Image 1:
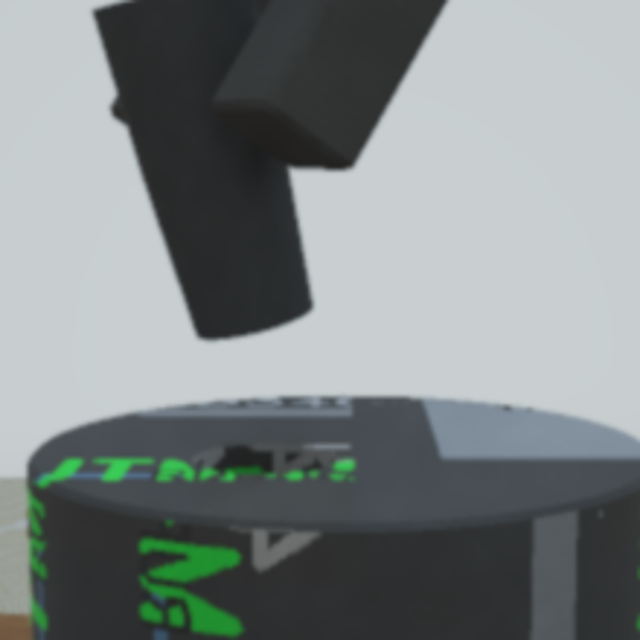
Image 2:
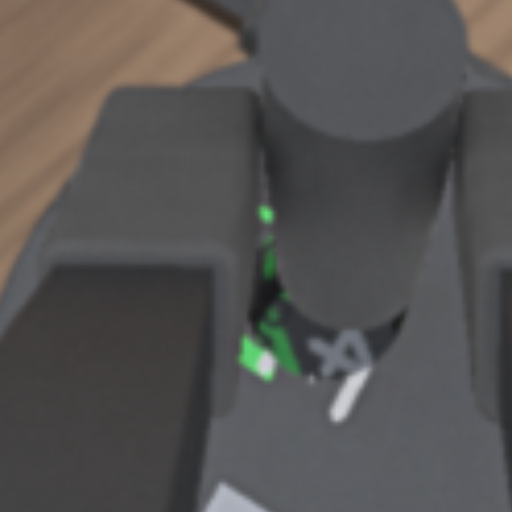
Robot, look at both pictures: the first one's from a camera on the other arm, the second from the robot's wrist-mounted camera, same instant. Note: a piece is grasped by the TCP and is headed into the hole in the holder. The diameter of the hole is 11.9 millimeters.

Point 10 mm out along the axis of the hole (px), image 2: (326, 262)
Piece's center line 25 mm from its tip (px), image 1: (175, 12)
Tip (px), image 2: (350, 258)
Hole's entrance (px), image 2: (326, 290)
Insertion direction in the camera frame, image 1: [0.00, 0.99, 0.14]
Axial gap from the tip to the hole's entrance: 11.1 mm
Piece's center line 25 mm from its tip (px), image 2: (362, 58)
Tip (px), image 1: (255, 321)
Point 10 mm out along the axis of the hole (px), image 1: (264, 336)
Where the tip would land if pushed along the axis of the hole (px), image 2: (348, 290)
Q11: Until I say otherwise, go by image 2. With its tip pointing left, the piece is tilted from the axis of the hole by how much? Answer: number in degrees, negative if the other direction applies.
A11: 1.0
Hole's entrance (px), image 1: (265, 458)
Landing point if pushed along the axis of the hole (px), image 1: (256, 455)
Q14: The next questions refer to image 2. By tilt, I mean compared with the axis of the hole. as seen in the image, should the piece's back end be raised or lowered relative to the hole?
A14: it should be lowered.
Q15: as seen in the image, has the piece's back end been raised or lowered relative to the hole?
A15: it's been raised.
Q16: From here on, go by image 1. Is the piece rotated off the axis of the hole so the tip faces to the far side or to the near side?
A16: Far side
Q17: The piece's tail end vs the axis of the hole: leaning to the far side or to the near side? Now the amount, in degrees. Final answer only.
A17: Near side, 5.9°
